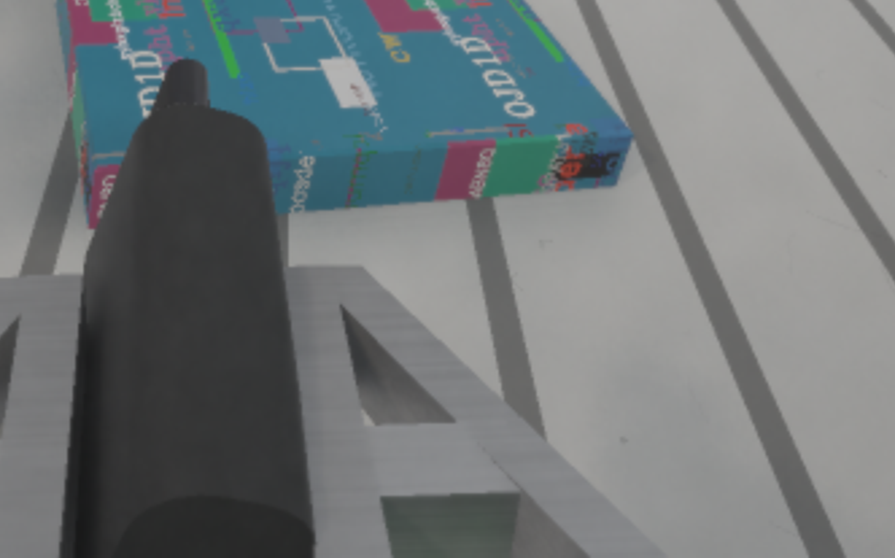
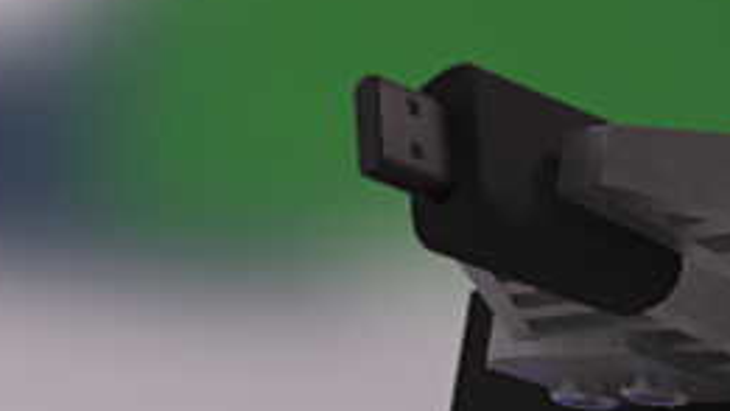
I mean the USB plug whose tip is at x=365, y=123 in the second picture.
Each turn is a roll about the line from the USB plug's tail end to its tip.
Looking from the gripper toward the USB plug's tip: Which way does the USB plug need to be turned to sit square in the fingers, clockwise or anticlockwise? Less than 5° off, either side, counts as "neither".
Anticlockwise
